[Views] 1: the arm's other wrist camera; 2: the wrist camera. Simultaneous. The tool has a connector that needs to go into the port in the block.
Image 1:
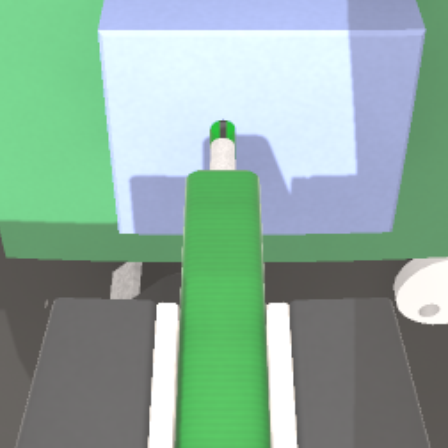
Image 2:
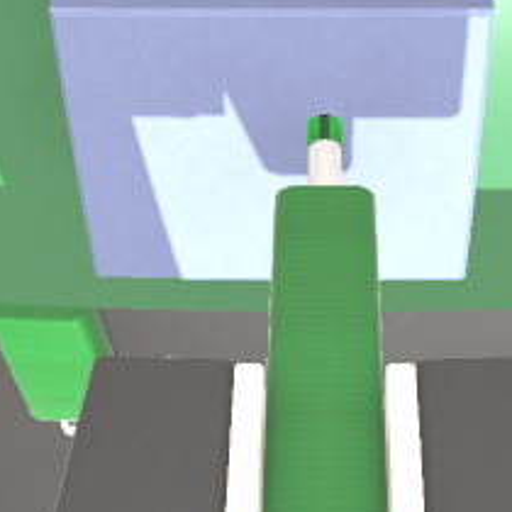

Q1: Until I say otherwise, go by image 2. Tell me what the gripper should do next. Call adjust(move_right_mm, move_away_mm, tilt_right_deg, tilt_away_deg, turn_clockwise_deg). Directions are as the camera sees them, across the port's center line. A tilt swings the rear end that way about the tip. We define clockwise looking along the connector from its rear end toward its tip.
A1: adjust(0.0, 0.0, 0, 0, 0)
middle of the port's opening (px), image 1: (222, 150)
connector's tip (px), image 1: (222, 166)
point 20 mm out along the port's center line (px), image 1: (223, 296)
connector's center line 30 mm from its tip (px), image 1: (222, 412)
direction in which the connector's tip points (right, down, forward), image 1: [0.00, -0.54, 0.84]
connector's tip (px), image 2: (324, 177)
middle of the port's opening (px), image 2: (324, 155)
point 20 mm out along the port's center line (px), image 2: (324, 359)
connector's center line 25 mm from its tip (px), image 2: (325, 452)
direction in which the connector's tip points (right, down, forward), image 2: [0.00, -0.55, 0.83]
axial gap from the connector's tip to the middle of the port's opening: 2.5 mm
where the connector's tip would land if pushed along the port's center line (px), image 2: (324, 155)
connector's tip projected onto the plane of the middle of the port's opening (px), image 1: (222, 150)
